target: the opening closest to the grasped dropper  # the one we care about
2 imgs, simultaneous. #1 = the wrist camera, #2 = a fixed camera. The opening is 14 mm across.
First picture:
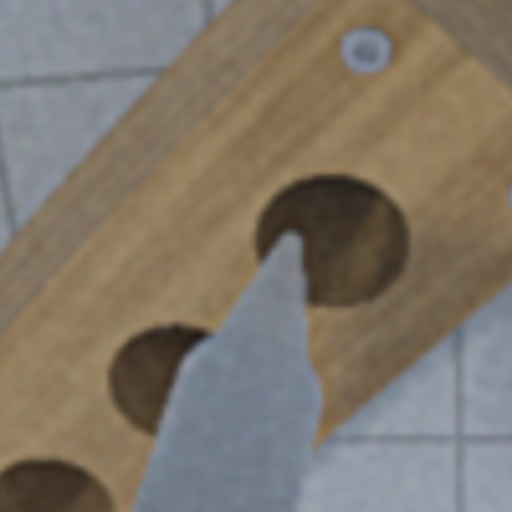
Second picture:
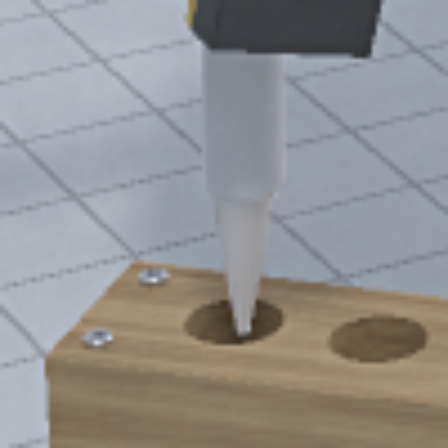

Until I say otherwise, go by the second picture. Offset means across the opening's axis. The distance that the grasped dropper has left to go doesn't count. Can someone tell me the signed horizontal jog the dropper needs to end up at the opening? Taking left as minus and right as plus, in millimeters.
-1 mm
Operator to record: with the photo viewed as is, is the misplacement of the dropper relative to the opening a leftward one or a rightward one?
Rightward
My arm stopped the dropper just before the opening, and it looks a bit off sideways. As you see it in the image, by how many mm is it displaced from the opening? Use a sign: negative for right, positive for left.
-1 mm
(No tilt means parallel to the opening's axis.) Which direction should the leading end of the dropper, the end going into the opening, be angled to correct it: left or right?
right
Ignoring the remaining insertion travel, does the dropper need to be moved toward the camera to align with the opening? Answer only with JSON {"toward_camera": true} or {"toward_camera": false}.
{"toward_camera": false}
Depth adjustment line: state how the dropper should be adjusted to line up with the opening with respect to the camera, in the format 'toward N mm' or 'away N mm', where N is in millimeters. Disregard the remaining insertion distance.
away 3 mm
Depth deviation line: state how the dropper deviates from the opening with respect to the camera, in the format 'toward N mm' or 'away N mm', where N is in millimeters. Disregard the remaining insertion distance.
toward 3 mm
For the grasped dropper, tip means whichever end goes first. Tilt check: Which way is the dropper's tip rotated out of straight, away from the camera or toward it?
The tip is rotated 5° away from the camera.
